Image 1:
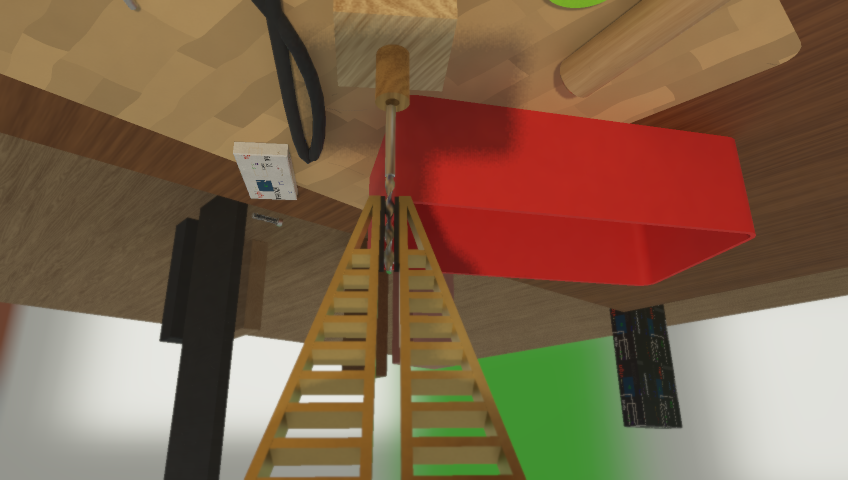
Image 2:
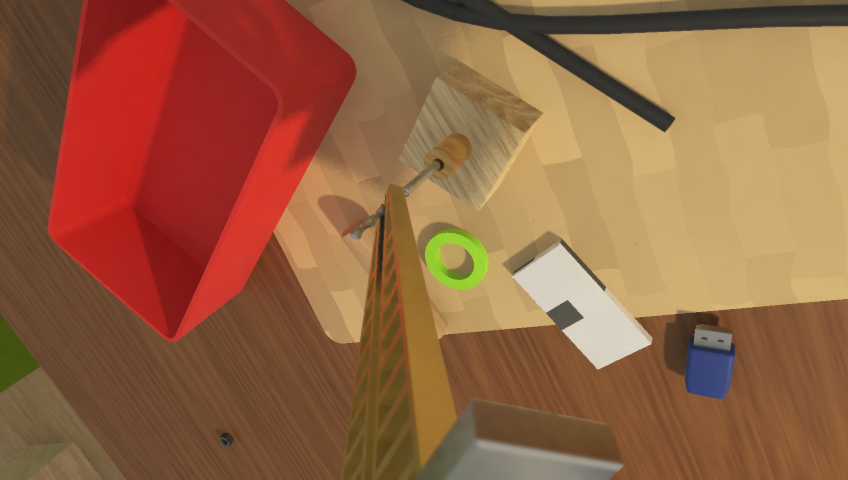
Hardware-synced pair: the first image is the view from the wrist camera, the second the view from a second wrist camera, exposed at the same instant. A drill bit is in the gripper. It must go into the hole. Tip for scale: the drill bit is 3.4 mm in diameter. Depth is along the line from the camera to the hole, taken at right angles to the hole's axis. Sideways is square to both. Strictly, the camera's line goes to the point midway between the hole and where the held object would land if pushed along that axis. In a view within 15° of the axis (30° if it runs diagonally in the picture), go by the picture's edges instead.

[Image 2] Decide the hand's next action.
It's lined up and straight, so push it straight in.
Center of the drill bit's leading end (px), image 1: (390, 106)
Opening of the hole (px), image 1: (392, 102)
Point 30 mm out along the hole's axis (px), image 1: (391, 181)
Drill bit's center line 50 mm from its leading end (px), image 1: (389, 243)
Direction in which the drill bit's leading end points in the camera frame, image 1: [-0.01, -0.94, 0.35]
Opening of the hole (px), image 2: (438, 164)
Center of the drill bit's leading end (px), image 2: (436, 164)
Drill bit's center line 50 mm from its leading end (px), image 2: (369, 222)
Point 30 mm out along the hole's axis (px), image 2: (402, 196)
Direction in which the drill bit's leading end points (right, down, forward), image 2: [0.42, -0.45, 0.79]
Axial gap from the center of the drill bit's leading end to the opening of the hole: 1.5 mm
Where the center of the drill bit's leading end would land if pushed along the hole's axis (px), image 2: (438, 163)
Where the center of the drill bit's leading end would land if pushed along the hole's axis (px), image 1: (390, 102)
